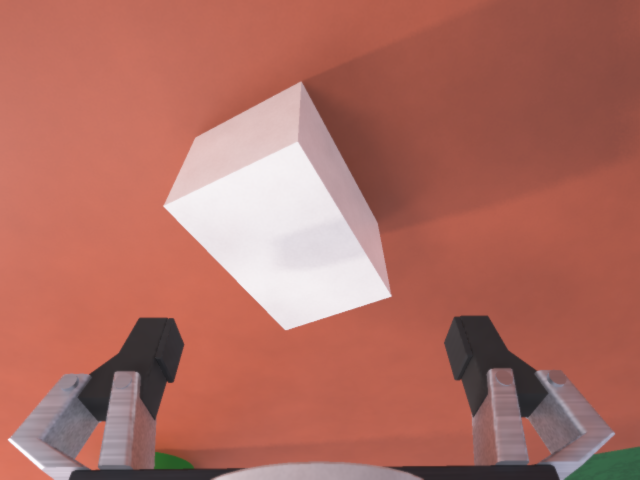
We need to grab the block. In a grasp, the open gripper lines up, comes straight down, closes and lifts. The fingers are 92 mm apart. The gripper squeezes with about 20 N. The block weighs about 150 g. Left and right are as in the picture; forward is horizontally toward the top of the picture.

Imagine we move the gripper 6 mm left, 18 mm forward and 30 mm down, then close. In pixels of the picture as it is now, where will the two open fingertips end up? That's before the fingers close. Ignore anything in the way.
(171, 232) and (421, 231)

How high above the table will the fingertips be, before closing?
34 mm

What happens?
It's held firmly, and lifts cleanly.

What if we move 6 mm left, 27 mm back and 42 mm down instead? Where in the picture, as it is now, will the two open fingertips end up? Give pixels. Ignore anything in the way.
(202, 289) and (399, 288)

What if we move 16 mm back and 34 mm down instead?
(208, 286) and (420, 285)

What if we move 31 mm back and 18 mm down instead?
(208, 337) and (421, 335)
